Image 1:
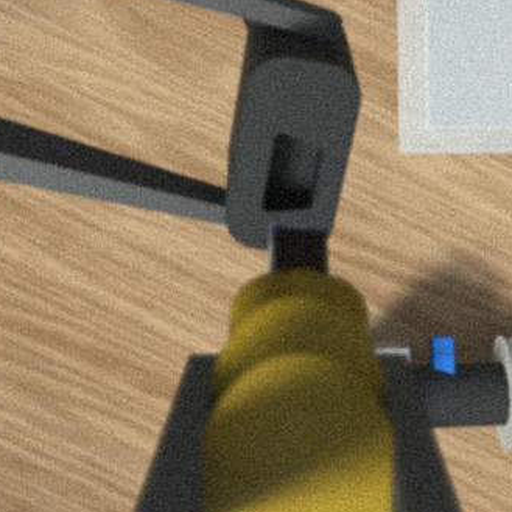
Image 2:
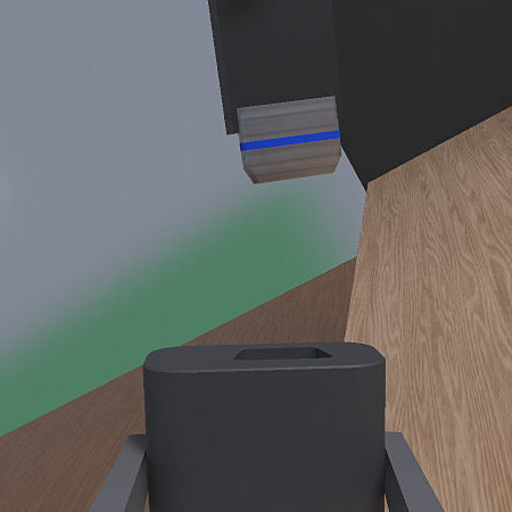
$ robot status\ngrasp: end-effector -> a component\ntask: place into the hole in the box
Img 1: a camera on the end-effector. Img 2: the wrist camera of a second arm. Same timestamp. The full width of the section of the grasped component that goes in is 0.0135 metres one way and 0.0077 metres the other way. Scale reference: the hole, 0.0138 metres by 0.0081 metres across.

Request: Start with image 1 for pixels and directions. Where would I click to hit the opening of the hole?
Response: (293, 176)

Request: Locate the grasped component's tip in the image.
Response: (296, 261)

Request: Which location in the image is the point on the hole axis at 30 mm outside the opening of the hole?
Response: (301, 272)

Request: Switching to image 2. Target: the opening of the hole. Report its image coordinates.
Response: (281, 353)

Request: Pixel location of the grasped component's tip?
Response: (290, 178)

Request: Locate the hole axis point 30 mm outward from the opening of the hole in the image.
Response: (278, 136)

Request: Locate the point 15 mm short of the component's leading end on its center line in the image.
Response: (276, 64)

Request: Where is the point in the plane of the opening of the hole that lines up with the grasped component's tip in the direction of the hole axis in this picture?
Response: (292, 353)

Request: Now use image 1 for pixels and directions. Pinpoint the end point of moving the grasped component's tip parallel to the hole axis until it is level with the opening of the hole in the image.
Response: (290, 184)

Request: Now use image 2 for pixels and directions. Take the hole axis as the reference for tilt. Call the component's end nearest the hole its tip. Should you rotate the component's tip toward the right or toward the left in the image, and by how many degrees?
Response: Toward the left, 6.4°

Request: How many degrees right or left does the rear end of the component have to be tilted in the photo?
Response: 6.4° right.

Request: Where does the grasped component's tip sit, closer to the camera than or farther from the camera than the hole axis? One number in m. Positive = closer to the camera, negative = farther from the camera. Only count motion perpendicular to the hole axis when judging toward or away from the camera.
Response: 0.0000

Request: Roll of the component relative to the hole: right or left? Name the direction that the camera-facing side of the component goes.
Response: right

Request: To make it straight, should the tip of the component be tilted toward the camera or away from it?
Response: The tip should be tilted 4.0° toward the camera.

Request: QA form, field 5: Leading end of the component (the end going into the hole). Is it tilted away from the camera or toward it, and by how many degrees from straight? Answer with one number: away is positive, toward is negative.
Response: 4.0°
